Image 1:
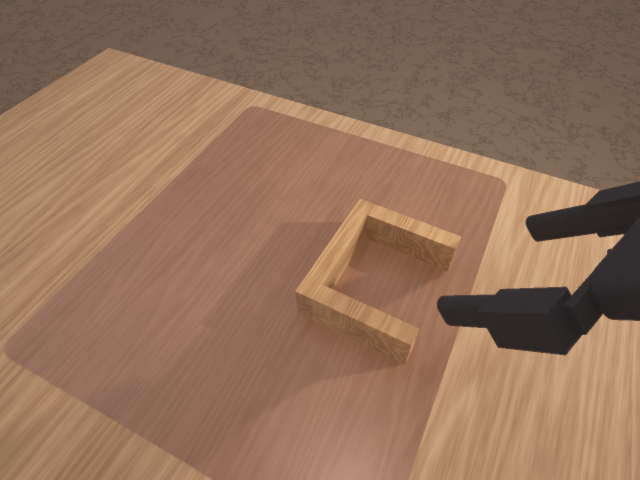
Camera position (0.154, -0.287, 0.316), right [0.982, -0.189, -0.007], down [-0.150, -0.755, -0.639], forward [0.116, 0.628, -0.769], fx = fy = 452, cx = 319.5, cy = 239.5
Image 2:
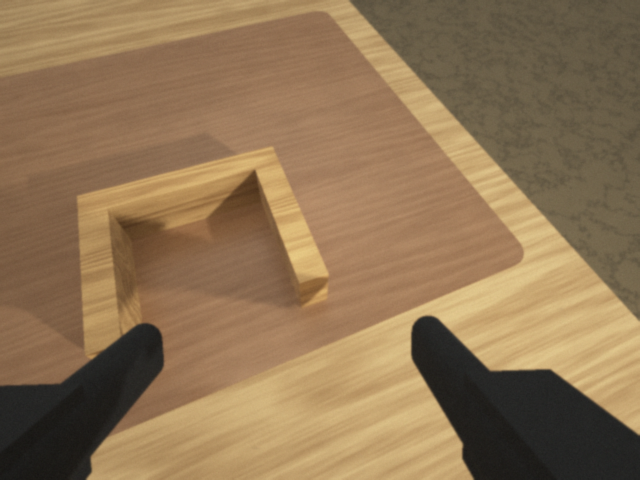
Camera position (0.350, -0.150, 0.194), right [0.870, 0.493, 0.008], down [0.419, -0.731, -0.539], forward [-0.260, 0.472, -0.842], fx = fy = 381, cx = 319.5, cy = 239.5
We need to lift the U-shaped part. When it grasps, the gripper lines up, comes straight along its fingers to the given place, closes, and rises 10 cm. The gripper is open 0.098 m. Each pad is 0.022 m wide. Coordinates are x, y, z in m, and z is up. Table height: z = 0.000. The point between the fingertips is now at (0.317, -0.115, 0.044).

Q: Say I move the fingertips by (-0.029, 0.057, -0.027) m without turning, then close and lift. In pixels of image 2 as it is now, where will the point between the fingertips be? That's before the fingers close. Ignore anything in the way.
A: (302, 245)

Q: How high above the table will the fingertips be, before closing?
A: 0.016 m

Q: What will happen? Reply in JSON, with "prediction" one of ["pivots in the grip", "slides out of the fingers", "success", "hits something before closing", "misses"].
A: {"prediction": "success"}

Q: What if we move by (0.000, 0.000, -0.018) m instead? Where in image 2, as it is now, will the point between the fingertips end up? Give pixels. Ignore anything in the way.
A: (290, 357)

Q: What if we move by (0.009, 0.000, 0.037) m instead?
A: (305, 322)
